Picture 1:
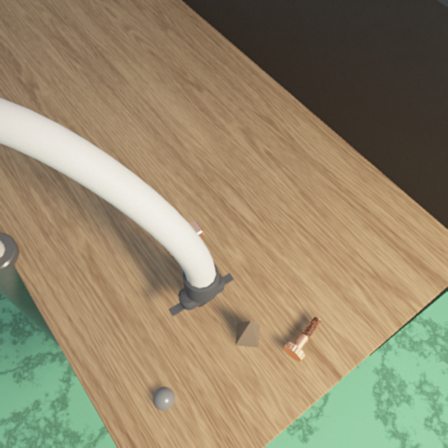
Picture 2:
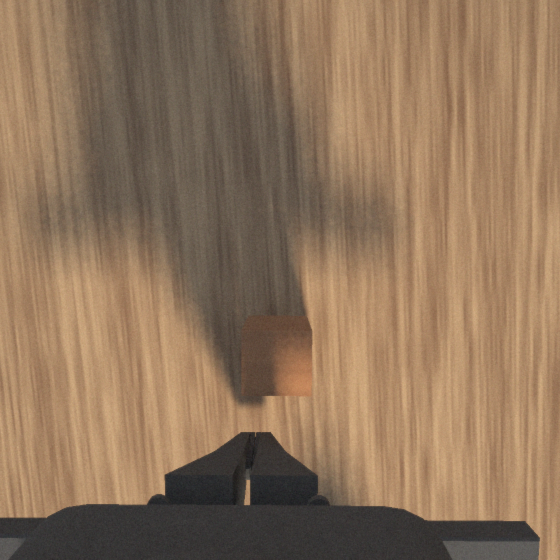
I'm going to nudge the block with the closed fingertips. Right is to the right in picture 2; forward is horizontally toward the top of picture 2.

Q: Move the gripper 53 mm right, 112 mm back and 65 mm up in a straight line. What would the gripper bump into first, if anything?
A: The steel pyramid
